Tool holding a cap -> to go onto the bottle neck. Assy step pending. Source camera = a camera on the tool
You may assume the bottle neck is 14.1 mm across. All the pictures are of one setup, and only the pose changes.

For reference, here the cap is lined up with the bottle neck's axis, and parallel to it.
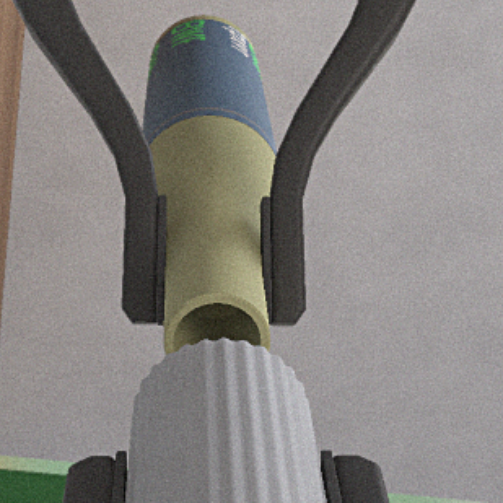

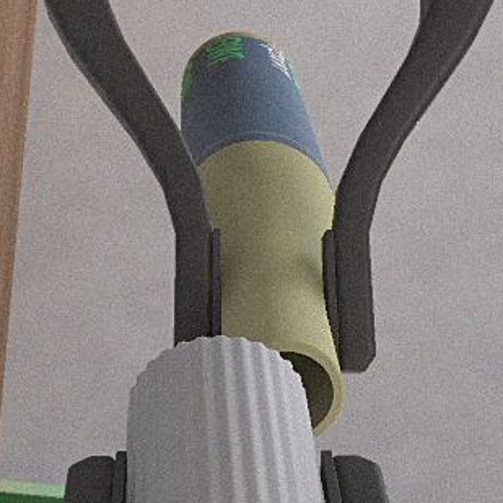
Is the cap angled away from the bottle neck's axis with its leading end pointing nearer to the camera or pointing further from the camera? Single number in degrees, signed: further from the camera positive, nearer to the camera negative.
-9
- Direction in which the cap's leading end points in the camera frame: [-0.04, -0.40, 0.92]

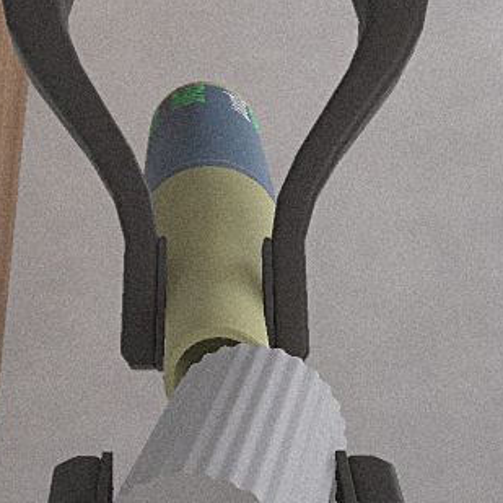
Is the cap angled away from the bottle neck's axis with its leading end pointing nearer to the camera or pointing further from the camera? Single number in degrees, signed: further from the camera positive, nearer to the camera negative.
2
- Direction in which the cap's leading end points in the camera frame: [0.25, -0.14, 0.96]

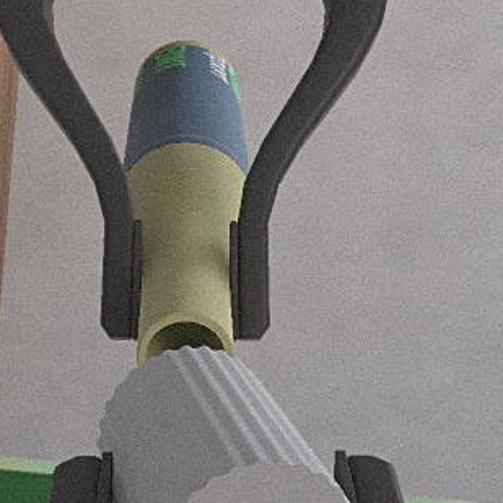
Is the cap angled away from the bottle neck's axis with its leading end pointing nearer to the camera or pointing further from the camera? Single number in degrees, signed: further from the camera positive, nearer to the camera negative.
10
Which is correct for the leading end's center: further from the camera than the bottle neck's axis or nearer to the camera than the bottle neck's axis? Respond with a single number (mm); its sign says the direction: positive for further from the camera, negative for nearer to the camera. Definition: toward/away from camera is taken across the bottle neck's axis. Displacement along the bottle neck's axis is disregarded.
-8.0
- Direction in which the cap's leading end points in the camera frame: [-0.26, -0.09, 0.96]

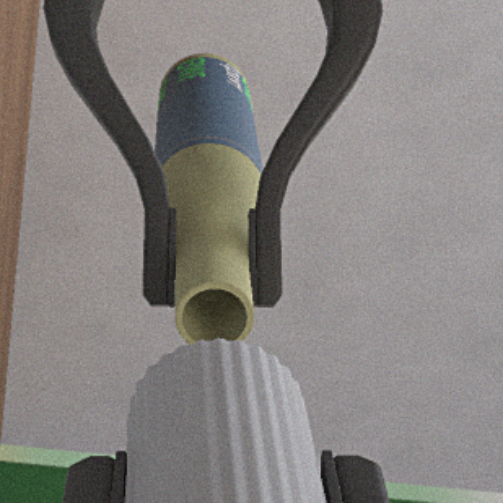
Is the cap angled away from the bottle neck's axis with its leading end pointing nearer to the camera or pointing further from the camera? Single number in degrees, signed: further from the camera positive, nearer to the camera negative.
0
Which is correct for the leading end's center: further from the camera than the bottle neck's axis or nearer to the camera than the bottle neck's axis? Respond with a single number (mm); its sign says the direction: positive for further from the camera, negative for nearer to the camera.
-23.1
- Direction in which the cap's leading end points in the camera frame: [-0.04, -0.26, 0.97]

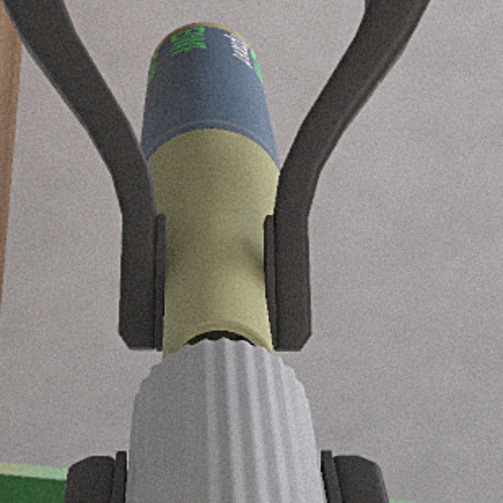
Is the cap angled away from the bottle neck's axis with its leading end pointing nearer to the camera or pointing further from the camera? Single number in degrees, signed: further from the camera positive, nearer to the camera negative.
0
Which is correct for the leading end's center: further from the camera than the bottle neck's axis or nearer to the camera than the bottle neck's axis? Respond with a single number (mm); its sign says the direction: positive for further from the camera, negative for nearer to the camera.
0.5
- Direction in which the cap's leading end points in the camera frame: [-0.01, -0.26, 0.97]

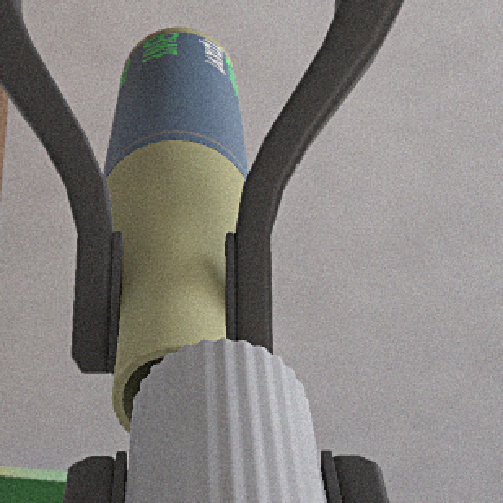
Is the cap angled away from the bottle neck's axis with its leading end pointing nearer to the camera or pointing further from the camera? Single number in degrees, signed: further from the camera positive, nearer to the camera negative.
0
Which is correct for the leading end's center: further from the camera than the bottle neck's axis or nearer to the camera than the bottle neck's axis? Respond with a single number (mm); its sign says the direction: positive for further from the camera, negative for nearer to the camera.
1.0
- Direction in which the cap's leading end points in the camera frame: [-0.01, -0.26, 0.97]

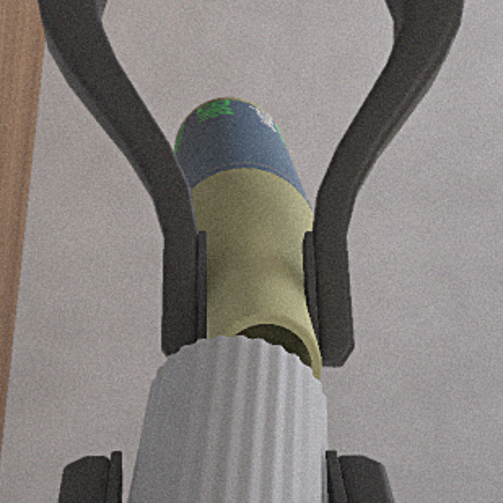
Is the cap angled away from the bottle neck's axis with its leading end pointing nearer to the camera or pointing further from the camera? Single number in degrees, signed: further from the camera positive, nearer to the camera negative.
-17
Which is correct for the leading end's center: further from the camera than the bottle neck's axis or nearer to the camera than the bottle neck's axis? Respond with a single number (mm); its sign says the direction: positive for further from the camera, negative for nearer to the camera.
0.1
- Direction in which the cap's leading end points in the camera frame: [0.10, -0.41, 0.91]
